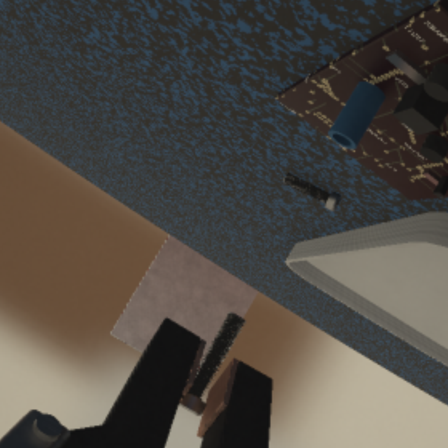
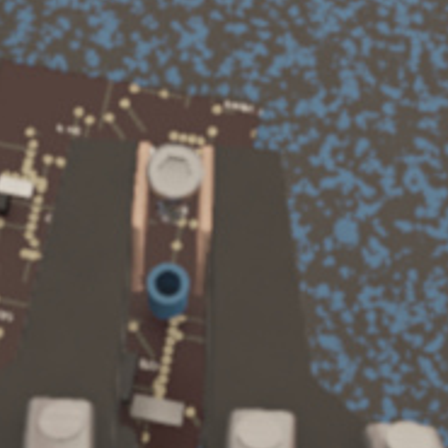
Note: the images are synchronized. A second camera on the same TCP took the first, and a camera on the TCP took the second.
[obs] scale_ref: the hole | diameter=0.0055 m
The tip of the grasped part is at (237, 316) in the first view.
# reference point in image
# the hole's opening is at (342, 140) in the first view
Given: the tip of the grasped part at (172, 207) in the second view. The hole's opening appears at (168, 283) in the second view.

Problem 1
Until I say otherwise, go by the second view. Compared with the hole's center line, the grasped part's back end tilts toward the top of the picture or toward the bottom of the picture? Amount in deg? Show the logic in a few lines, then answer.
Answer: Tip at (172, 207)
20 mm back along its center line: (174, 179)
If it were straight, that would be at (174, 164)
The difference has a component of 14.1 px toward the bottom of the picture
At about 6.96 px/mm, that's 14.1 / 6.96 = 2.0 mm
Its back end leans asin(2.0 / 20) = 6° that way, so its tip points toward the top of the picture
Final answer: Down, 6°
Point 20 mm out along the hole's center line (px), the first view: (302, 206)
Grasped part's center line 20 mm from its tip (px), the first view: (195, 390)
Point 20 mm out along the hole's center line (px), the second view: (169, 258)
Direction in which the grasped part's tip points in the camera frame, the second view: [-0.01, 0.22, 0.98]
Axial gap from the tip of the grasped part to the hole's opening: 50.8 mm
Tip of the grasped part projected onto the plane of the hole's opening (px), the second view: (168, 283)
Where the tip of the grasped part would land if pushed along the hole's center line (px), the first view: (342, 140)
